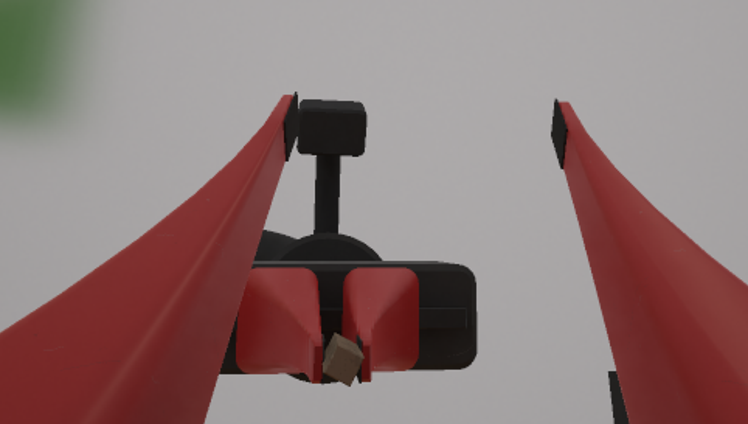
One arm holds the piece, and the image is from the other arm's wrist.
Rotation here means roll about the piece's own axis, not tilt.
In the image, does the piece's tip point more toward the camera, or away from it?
toward

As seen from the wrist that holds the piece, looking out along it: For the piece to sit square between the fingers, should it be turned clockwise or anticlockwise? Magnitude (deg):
27.0 degrees clockwise

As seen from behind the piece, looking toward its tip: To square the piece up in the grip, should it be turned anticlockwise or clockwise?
clockwise

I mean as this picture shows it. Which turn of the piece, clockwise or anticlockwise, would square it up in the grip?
anticlockwise
